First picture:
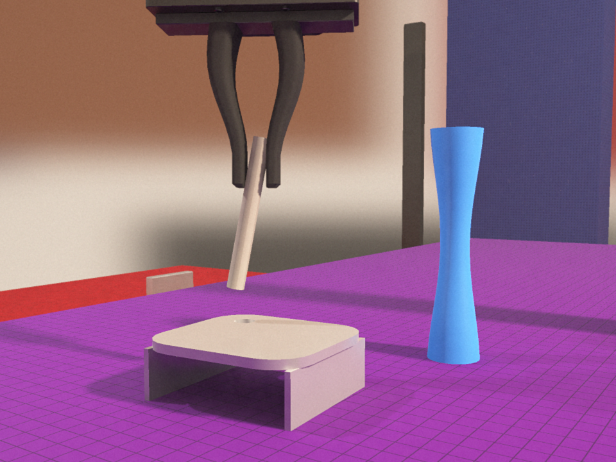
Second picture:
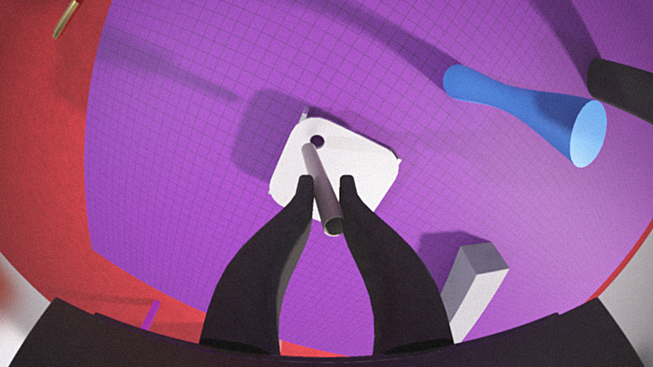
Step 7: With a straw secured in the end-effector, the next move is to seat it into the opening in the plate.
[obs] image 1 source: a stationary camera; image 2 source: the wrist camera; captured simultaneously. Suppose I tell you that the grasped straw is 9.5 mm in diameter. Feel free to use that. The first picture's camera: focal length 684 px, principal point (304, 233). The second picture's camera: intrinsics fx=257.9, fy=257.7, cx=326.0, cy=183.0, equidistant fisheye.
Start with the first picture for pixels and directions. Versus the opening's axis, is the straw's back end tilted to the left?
no

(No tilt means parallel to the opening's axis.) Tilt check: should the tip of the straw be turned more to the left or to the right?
right

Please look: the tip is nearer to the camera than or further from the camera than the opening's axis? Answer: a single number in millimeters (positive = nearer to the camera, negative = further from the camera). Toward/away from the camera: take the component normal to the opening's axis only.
-1.9

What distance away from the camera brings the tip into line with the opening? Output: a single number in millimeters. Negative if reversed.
-1.9

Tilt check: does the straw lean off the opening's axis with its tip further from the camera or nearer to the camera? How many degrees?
1 degree further
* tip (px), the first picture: (235, 287)
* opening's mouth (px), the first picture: (244, 321)
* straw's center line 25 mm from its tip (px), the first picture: (243, 242)
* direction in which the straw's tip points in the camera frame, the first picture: [-0.18, 0.98, 0.08]
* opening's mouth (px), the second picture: (317, 141)
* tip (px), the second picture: (308, 149)
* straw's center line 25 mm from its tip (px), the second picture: (313, 164)
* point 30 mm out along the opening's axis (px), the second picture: (315, 158)
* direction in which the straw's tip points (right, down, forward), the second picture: [-0.18, -0.46, 0.87]
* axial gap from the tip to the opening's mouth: 17.9 mm
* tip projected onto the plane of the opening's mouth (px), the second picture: (310, 140)
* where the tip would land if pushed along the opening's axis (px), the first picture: (235, 320)

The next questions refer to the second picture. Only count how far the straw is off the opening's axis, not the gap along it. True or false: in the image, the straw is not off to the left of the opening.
False
